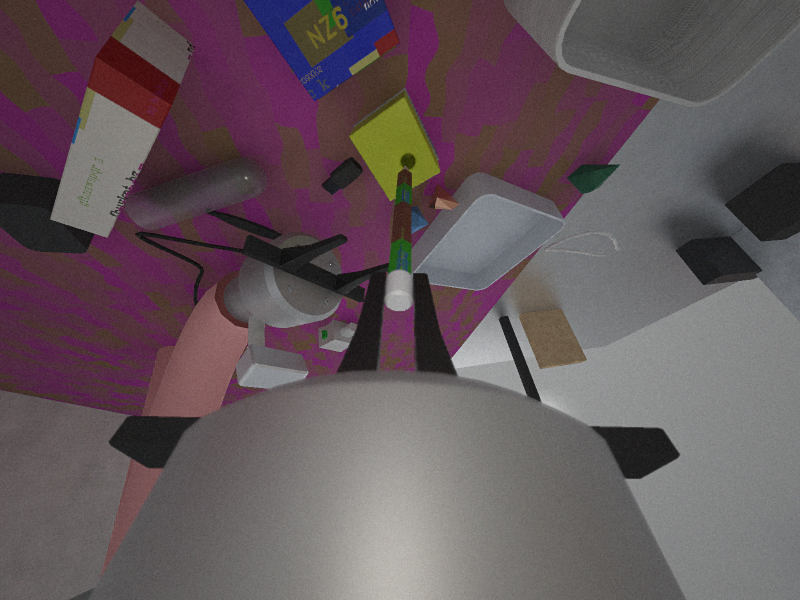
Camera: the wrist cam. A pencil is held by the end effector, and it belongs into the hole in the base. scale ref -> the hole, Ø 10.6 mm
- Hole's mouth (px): [408, 161]
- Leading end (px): [405, 166]
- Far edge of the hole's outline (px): [408, 169]
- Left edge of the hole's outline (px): [400, 161]
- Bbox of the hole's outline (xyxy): [400, 153, 415, 169]
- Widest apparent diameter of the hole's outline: 16 px
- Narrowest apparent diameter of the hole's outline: 15 px
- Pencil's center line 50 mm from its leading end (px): [403, 199]
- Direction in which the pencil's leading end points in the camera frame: [0.03, -0.70, 0.71]
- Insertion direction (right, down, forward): [0.02, -0.68, 0.74]
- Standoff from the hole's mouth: 10 mm
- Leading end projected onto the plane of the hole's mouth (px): [405, 161]
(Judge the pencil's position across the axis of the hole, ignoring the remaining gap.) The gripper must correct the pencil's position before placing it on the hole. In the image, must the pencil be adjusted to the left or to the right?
To the right
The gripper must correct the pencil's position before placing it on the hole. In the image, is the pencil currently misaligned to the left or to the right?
To the left
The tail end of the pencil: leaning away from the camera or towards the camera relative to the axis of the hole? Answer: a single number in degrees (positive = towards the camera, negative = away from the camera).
-2
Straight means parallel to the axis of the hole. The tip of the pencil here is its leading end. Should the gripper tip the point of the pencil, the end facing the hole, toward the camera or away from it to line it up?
Away from it
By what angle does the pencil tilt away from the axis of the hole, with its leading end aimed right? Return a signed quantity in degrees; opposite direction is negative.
1
